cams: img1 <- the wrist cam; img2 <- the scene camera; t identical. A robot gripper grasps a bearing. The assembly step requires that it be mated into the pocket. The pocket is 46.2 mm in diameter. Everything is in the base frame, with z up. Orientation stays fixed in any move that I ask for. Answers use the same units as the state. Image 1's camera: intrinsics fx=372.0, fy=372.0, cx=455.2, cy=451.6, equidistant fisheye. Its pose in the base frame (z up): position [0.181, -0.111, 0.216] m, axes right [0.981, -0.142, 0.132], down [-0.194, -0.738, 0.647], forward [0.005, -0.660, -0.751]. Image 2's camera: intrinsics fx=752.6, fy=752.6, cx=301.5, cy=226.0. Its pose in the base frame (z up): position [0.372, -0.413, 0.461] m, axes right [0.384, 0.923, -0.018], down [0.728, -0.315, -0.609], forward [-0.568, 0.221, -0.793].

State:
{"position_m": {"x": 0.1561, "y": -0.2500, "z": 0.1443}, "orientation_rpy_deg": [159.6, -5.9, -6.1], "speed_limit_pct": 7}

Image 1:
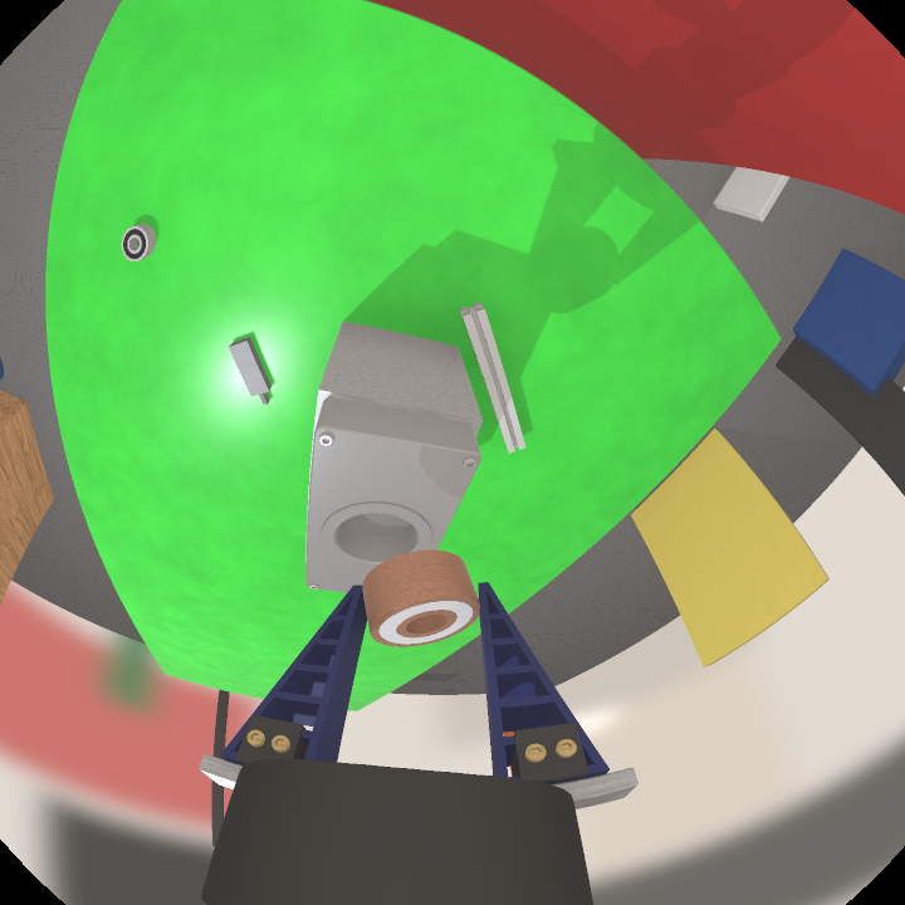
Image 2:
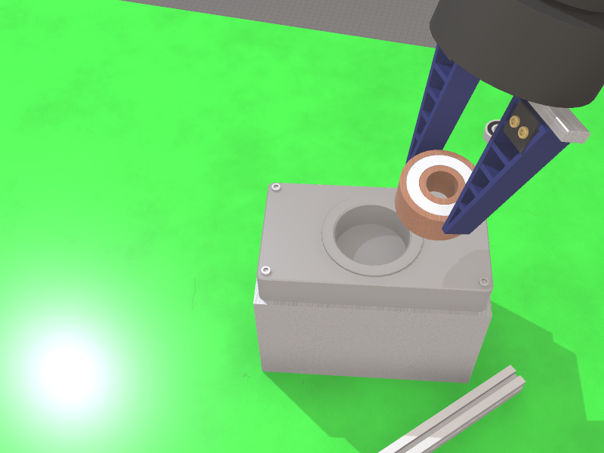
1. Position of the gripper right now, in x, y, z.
{"x": 0.1561, "y": -0.2500, "z": 0.1443}
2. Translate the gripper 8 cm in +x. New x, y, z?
{"x": 0.2361, "y": -0.2500, "z": 0.1443}
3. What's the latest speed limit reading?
7%
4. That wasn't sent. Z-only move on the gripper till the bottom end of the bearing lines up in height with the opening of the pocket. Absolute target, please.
{"x": 0.1561, "y": -0.2500, "z": 0.1010}
